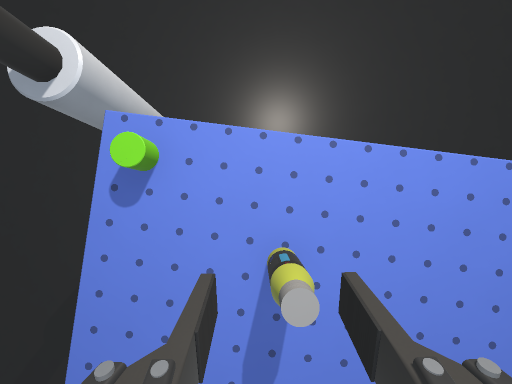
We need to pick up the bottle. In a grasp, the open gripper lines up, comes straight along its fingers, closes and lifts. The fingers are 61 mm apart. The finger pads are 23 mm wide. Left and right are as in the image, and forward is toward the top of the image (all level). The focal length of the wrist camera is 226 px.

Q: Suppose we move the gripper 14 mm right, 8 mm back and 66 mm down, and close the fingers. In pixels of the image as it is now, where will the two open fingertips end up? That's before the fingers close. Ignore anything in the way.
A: (249, 268) and (327, 267)

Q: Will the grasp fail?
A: Yes.
